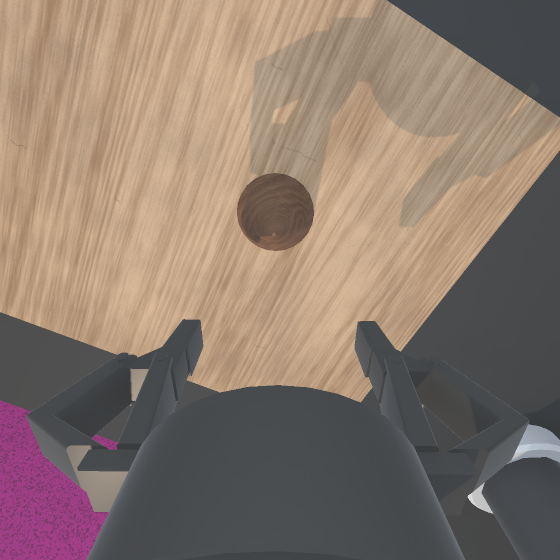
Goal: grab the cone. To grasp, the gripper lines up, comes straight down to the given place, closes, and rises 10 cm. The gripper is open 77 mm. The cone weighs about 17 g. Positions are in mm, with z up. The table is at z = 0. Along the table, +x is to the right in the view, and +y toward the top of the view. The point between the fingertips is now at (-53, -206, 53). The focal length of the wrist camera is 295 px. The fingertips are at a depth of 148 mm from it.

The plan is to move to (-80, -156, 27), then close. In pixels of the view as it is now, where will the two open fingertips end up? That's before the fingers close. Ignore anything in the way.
(150, 223) and (300, 224)

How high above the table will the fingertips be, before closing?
27 mm

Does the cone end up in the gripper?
Yes.

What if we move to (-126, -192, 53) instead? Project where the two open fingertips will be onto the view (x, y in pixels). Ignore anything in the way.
(47, 308) and (206, 309)

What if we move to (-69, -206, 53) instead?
(169, 333) and (323, 334)

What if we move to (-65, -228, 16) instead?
(199, 330) and (319, 331)
